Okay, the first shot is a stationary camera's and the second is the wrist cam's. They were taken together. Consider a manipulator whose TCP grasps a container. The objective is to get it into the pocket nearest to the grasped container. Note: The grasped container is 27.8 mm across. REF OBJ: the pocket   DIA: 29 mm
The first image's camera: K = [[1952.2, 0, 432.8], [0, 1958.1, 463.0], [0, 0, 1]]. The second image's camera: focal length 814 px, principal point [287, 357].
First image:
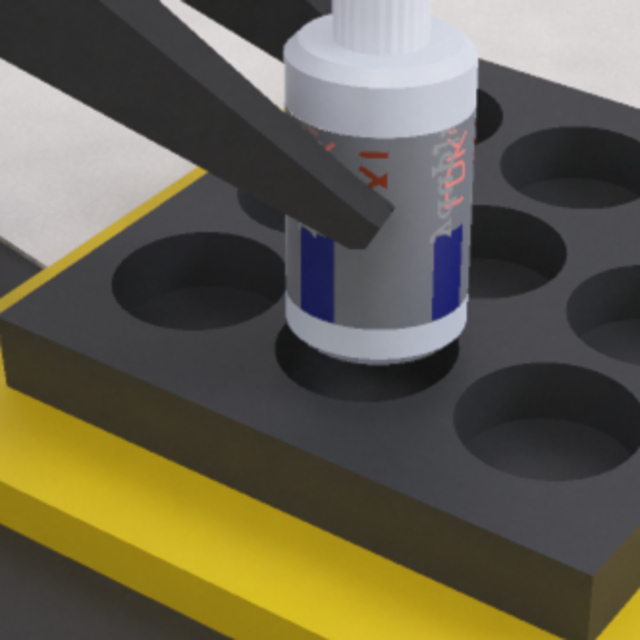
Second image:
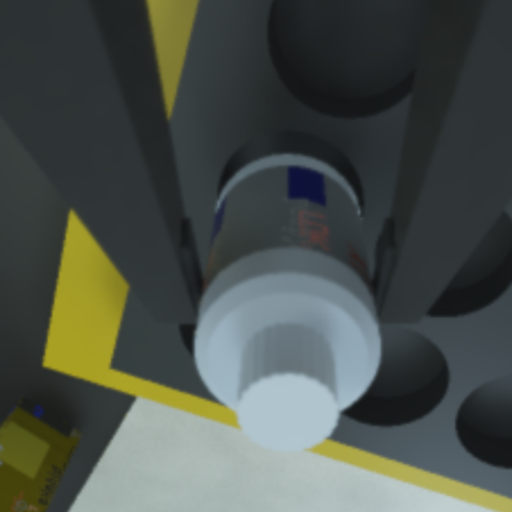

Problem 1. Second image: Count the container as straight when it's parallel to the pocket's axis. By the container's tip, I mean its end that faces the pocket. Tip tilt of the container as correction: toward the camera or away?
As correction, the tip should be tilted 2° toward the camera.
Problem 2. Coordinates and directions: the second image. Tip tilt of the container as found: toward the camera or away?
As found, the tip is tilted 2° away from the camera.
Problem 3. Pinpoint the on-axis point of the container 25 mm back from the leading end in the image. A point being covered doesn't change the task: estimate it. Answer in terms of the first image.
[378, 177]
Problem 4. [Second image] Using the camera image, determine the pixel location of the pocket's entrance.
[290, 202]
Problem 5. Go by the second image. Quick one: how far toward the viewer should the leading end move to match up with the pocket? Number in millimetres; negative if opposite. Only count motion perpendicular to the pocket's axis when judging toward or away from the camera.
1.5
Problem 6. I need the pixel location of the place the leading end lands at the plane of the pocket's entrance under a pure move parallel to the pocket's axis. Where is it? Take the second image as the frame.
[290, 209]
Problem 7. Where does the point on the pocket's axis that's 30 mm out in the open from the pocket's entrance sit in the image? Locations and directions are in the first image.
[364, 179]
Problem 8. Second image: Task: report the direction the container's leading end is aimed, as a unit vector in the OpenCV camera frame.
[0.00, -0.59, 0.81]
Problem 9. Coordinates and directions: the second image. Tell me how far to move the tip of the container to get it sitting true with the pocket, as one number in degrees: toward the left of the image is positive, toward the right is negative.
-6°
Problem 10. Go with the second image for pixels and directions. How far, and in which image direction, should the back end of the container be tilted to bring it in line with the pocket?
6° to the left
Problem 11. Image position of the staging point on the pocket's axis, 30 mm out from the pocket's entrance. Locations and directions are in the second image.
[270, 281]
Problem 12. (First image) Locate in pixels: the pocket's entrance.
[367, 346]
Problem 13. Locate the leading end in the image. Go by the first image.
[376, 326]
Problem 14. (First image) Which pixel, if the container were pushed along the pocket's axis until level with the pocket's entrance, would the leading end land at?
[376, 348]
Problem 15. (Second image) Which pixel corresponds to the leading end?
[287, 218]
